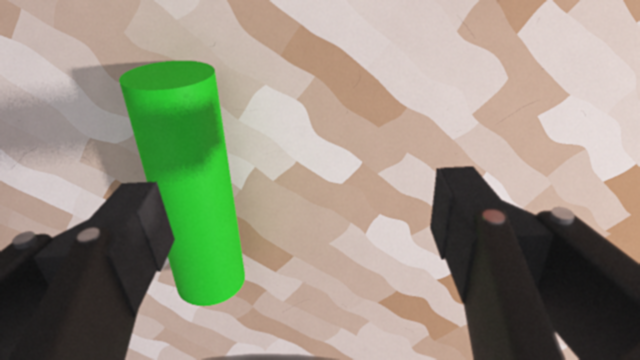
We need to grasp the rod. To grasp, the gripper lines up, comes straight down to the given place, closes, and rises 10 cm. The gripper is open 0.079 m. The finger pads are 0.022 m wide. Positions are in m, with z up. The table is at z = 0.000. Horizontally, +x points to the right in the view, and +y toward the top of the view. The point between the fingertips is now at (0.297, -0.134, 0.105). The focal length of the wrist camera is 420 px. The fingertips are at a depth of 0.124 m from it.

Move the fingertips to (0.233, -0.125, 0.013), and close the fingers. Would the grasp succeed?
Yes.

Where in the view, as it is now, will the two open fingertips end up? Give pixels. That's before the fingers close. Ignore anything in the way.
(85, 79) and (252, 69)

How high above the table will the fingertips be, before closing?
0.013 m
